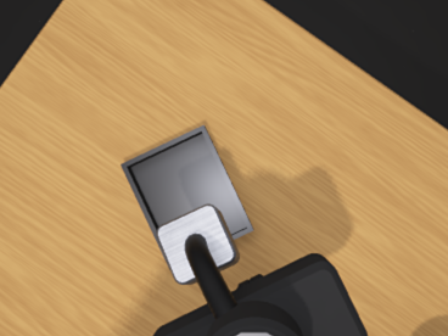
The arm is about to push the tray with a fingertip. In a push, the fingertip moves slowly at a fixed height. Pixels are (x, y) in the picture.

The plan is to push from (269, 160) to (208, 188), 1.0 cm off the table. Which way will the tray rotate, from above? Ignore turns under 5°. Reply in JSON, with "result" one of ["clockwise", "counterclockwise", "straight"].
{"result": "straight"}
